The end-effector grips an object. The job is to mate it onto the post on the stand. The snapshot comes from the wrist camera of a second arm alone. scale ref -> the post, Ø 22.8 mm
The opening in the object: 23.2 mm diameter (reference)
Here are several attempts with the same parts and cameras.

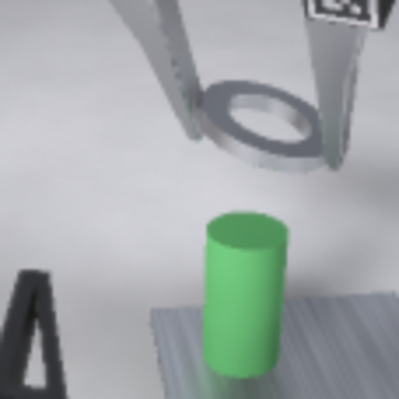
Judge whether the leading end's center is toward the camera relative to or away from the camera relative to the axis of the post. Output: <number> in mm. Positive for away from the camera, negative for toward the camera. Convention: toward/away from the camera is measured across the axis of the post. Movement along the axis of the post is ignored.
5
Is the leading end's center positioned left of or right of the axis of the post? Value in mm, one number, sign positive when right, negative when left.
3

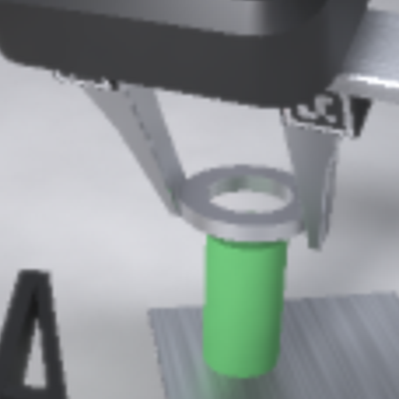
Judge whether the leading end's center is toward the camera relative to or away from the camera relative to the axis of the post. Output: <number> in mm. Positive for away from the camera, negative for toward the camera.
0
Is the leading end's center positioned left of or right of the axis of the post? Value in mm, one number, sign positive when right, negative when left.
0

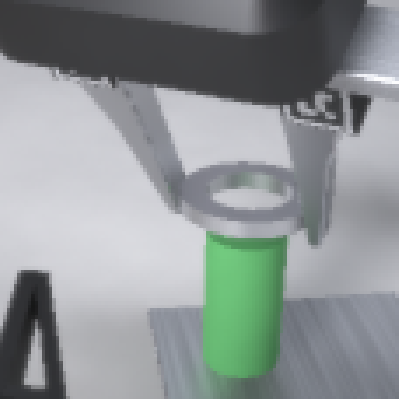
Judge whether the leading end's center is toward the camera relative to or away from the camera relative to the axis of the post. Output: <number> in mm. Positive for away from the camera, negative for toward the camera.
0
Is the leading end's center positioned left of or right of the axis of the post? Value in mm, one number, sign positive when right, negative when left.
0

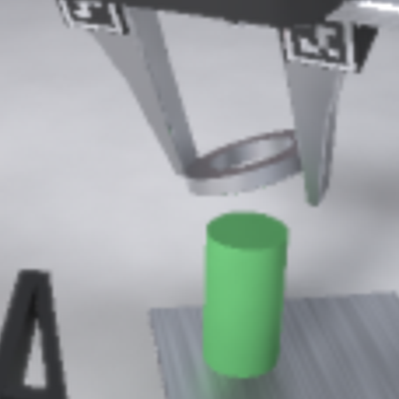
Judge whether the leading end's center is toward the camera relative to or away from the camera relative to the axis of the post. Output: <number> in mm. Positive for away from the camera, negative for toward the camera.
2
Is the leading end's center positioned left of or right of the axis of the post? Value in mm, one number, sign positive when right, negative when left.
1

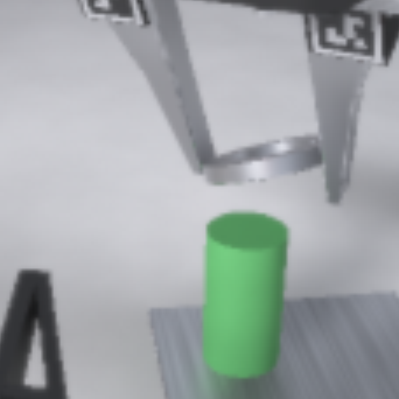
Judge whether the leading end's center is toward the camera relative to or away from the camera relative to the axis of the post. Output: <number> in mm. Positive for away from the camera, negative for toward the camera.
-2
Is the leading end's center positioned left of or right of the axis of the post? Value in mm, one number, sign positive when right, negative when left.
6

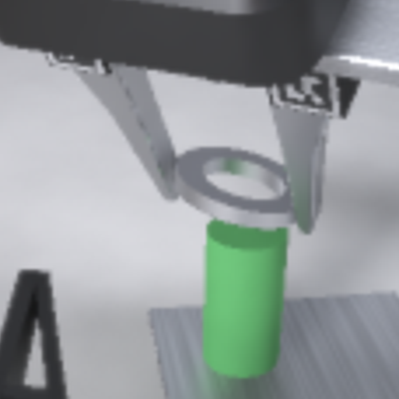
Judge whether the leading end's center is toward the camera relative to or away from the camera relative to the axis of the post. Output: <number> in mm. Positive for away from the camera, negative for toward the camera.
4
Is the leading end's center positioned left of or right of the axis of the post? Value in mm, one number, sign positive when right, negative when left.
-3

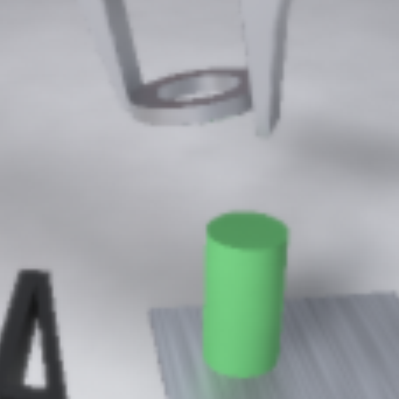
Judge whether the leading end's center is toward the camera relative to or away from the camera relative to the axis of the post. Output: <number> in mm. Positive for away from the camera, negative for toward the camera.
12
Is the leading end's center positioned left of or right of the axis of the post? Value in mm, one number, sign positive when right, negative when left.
-14

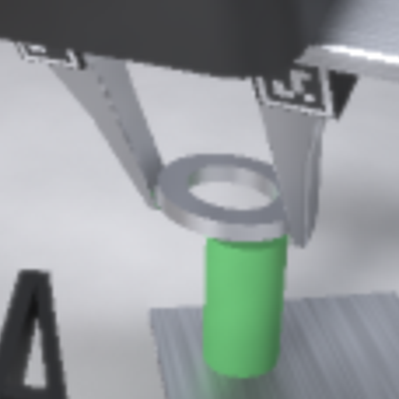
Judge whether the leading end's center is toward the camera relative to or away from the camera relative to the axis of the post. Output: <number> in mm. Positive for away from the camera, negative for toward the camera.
-14
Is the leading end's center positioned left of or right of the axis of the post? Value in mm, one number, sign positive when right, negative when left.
-5
